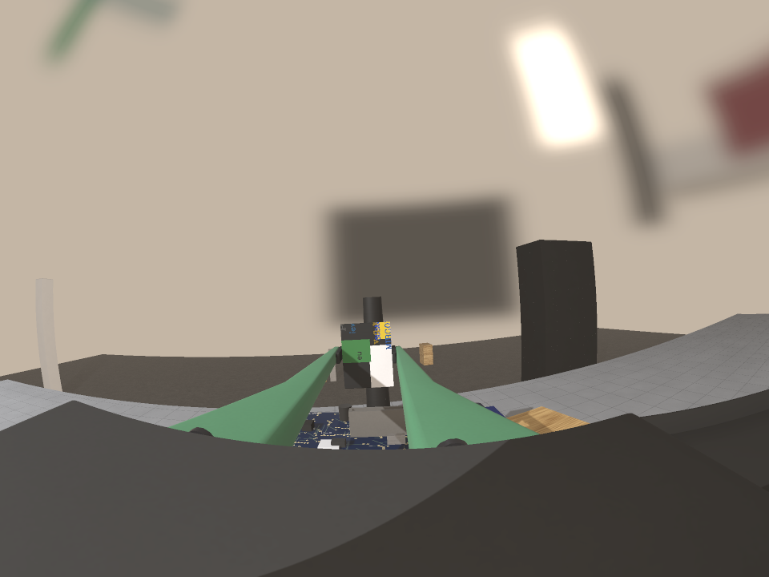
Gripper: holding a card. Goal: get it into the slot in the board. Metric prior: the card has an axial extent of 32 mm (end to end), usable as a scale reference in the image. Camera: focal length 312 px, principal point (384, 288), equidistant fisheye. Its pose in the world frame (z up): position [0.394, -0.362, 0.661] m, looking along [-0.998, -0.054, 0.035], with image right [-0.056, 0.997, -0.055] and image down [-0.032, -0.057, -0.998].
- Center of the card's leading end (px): (369, 387)
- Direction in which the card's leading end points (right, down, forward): [0.06, 1.00, -0.06]
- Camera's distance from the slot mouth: 15.5 cm
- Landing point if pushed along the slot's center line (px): (370, 406)
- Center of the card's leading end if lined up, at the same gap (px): (376, 389)
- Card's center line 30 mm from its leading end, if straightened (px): (365, 327)
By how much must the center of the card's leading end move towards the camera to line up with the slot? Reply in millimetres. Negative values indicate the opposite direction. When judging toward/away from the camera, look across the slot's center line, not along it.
4
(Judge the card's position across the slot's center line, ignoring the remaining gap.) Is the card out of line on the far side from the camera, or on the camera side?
On the far side from the camera, 4 mm.
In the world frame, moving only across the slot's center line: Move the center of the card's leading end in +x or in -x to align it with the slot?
+x
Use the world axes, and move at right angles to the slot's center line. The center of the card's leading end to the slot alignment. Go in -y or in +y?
+y
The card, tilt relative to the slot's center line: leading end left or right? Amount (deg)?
0 degrees
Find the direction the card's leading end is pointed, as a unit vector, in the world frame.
[0.03, 0.01, -1.00]
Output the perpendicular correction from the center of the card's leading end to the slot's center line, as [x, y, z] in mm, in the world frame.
[3.9, 3.7, 0.0]
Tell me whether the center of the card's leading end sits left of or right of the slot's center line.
Left
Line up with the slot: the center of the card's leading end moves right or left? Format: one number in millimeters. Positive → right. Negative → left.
3
